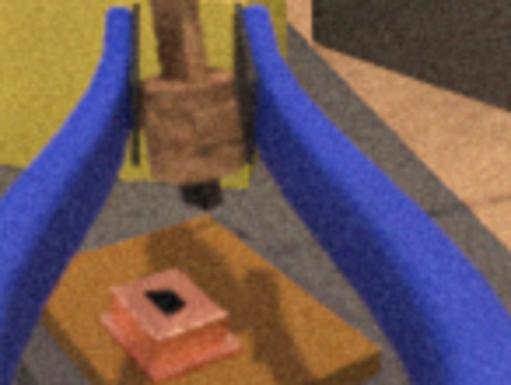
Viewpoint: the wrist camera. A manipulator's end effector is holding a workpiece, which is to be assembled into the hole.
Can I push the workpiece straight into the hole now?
No. Swing the workpiece's top 6.3° right and 12.1° toward the camera, pivoting on its bottom. Shift the workpiece 7.2 mm left and 3.1 mm away from the camera. Then guide it straight in.
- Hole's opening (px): [167, 300]
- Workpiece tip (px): [204, 203]
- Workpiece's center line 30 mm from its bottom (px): [178, 37]
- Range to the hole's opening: 19.8 cm
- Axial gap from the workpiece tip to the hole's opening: 23.4 mm
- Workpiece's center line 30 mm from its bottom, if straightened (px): [199, 45]
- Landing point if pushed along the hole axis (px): [206, 308]
